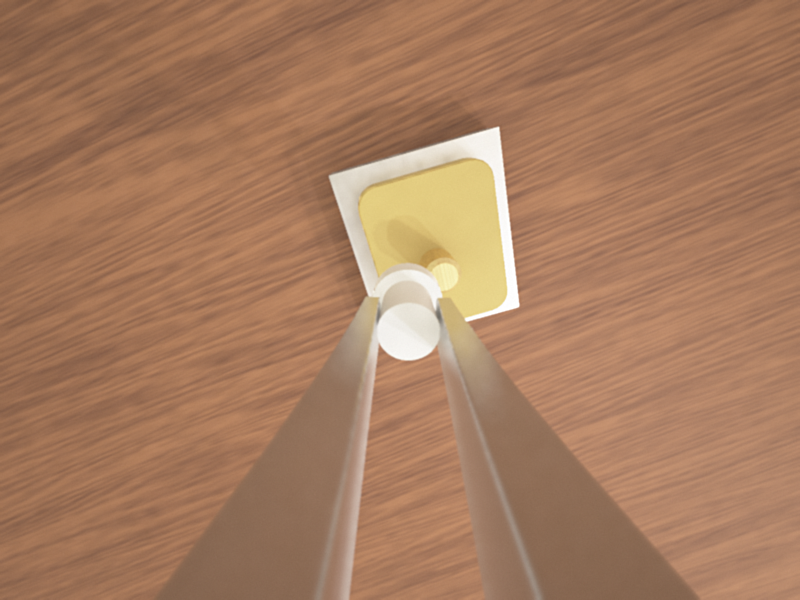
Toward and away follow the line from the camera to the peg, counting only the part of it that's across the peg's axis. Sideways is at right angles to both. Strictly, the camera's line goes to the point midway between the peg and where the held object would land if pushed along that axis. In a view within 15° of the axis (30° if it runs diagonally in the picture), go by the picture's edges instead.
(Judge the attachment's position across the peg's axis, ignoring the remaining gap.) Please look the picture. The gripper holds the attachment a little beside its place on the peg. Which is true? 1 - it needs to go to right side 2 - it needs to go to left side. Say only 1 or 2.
1
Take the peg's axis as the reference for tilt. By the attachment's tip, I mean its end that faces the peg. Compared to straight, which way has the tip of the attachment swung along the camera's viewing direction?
Away from the camera
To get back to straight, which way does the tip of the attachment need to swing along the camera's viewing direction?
Toward the camera
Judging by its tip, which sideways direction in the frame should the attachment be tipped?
Left
